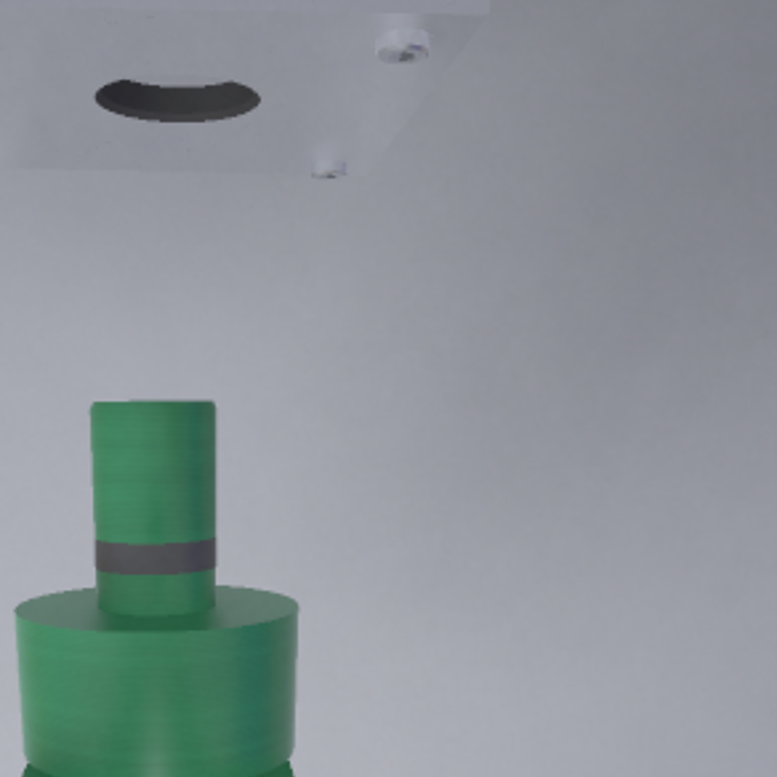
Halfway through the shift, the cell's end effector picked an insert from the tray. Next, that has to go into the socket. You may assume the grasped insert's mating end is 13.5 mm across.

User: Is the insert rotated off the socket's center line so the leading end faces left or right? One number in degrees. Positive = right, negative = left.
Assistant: -2.1
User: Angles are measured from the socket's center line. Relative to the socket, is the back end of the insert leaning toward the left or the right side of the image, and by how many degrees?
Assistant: Toward the right side, 2.1 degrees
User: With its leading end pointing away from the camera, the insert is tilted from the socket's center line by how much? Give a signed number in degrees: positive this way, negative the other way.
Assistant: -0.1
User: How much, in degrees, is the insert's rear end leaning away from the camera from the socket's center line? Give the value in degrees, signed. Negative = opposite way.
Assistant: 0.1
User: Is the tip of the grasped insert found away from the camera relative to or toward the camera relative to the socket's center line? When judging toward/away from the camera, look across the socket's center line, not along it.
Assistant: toward
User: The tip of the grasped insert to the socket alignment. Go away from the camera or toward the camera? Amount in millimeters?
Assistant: 4.7 mm away
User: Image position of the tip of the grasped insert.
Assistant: (152, 401)
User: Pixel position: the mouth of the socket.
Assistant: (177, 100)
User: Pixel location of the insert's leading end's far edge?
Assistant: (153, 402)
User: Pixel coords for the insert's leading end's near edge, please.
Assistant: (152, 400)
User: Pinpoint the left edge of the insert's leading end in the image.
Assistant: (92, 402)
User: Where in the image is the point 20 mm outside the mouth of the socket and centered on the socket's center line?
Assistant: (172, 317)
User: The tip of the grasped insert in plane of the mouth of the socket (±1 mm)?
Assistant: no
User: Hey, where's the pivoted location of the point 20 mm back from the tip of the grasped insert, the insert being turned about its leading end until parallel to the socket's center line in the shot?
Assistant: (149, 591)
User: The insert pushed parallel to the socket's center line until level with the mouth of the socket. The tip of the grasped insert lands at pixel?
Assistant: (158, 85)
